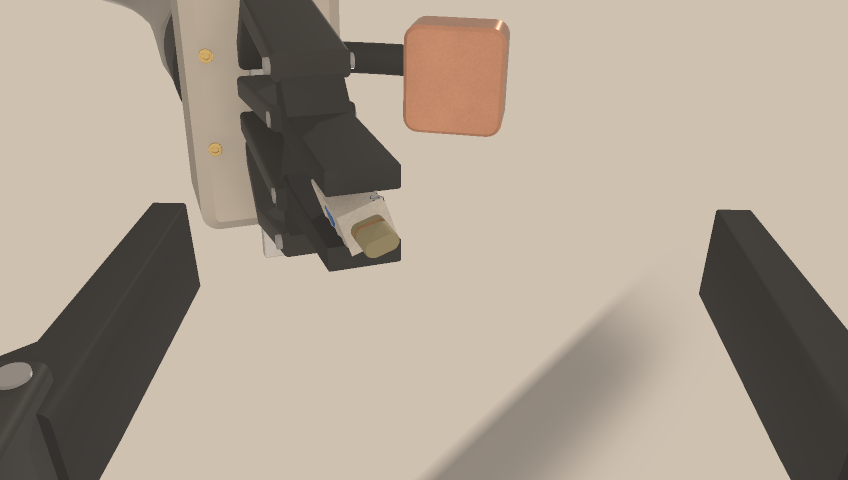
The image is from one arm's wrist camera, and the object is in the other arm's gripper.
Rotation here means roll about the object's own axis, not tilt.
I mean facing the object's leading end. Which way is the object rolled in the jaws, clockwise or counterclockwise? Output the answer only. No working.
Counterclockwise
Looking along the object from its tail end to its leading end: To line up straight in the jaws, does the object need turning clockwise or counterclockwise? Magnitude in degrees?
18.8 deg counterclockwise
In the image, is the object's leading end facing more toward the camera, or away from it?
Toward
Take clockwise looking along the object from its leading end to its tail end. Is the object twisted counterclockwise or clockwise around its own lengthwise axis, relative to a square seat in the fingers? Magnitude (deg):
18.8 deg counterclockwise
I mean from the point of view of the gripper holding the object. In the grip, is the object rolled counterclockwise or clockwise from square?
Clockwise
